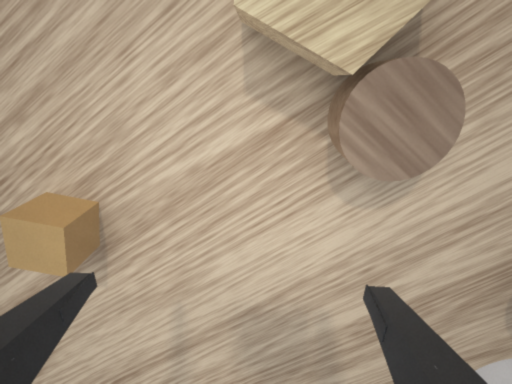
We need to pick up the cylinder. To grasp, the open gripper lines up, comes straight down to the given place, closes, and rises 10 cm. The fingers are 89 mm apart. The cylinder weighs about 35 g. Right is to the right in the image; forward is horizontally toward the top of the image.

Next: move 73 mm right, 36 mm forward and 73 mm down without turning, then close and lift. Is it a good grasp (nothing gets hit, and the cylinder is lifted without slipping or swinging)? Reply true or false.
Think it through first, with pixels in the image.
Open fingertips: (297, 132) and (471, 138)
Their height above the table: 7 mm
Way in: clear.
The fingers overlap it by 19 mm from their tips.
Width at the pads: 52 mm
Once gripped, the pads press on it about 5° from head-on.
Weight: about 35 g
Center of mass: (388, 120), 8 mm horizontally from the middle of where it's gripped
The pads can hold that.
Answer: true

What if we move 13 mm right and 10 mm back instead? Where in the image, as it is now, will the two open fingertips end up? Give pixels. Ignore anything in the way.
(138, 303) and (397, 316)

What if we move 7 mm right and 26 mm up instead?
(64, 350) and (429, 369)

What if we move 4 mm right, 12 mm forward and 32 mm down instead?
(143, 205) and (353, 213)

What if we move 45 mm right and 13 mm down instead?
(233, 258) and (476, 269)

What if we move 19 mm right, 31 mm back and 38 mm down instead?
(189, 278) and (368, 286)

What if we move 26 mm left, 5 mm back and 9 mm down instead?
(44, 271) and (282, 282)

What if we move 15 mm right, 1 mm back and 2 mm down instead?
(142, 278) and (407, 290)

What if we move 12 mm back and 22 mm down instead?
(131, 268) and (342, 277)
